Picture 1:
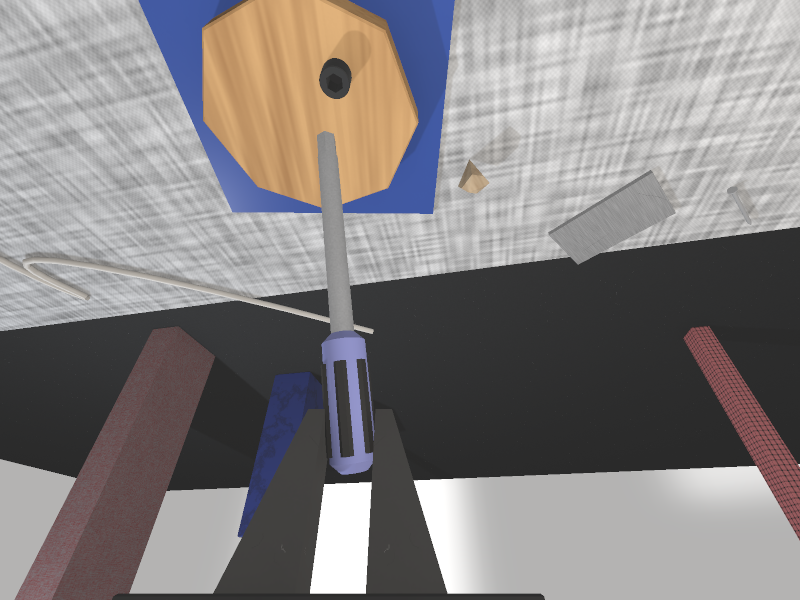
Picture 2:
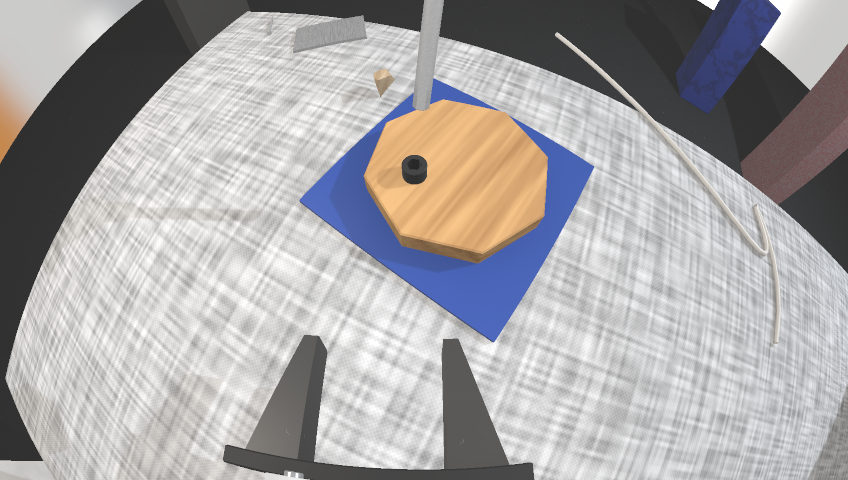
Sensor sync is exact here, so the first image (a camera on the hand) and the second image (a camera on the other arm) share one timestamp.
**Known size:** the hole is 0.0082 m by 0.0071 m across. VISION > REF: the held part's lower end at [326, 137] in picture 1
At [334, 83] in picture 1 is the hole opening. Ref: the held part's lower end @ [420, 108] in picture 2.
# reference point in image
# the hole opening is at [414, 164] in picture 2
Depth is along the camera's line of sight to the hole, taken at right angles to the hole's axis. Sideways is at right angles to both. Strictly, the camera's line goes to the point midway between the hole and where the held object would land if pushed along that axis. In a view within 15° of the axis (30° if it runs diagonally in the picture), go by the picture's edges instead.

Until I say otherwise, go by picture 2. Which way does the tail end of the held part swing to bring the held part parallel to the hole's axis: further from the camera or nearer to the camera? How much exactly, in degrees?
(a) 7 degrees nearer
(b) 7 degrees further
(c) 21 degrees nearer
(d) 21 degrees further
c
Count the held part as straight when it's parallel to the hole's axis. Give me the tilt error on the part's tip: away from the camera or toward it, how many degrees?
Toward the camera, 21°
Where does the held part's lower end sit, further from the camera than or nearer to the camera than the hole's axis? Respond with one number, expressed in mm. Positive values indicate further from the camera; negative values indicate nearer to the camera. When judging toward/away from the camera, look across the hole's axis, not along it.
4.6
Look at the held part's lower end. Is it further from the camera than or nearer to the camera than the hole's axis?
further
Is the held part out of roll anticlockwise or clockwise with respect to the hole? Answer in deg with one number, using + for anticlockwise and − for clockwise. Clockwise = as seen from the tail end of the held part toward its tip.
1
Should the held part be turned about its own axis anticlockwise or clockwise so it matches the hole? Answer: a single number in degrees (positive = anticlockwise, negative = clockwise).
-1
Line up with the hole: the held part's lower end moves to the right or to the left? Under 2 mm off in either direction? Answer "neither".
left
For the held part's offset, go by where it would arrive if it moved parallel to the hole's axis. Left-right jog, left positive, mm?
3.5 mm
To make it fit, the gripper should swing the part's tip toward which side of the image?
Right
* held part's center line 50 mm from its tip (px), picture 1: [335, 249]
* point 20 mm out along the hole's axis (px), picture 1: [329, 102]
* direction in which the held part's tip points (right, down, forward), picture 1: [-0.13, -0.95, 0.29]
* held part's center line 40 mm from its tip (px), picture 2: [431, 22]
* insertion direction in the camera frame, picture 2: [-0.01, 0.40, 0.92]
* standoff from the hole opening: 37.4 mm
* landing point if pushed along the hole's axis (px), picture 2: [420, 157]
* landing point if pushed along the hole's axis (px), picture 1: [336, 96]
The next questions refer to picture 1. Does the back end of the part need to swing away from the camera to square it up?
No
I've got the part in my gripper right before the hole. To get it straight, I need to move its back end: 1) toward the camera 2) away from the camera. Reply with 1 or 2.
1
